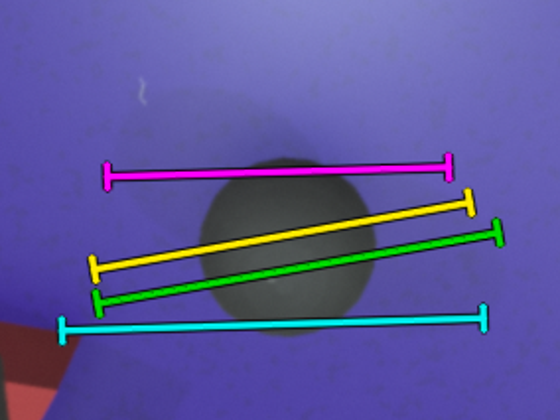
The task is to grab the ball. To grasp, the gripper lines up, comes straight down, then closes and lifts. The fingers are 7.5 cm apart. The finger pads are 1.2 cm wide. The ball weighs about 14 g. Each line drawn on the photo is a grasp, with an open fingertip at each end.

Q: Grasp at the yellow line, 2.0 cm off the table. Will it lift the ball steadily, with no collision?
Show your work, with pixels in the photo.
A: Open fingertips: (94, 269) and (469, 202)
Way in: clear.
The fingers overlap it by 1.5 cm from their tips.
Width at the pads: 3.3 cm
Once gripped, the pads press on it about 10° from head-on.
Weight: about 14 g
Center of mass: (288, 245), 0.3 cm horizontally from the middle of where it's gripped
The pads can hold that.
Answer: Yes.
